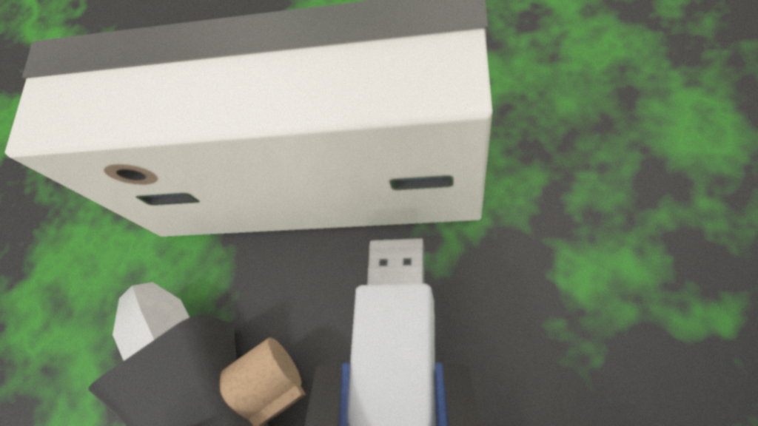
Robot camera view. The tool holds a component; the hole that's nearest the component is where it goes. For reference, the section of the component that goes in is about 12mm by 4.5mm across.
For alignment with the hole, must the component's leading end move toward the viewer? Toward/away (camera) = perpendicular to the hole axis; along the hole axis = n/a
Yes

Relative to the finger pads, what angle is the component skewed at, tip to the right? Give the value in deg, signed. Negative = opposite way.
3

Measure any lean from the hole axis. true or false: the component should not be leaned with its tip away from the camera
true

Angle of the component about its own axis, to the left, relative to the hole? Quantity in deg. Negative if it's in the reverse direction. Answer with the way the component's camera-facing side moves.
1

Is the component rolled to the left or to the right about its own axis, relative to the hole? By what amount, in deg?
1° left

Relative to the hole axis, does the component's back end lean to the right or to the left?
Left

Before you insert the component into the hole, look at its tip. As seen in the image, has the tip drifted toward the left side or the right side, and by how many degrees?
The right side, 2 degrees

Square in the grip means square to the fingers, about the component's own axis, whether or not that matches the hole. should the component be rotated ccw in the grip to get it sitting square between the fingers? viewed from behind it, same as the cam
no

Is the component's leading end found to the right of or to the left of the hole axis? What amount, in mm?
6 mm left

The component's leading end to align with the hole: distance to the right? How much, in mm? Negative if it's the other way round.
6
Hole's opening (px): [421, 182]
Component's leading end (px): [397, 243]
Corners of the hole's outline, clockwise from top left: [393, 180], [448, 176], [449, 185], [395, 188]
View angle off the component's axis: 63°
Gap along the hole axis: 12 mm
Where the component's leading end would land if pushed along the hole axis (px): [396, 194]
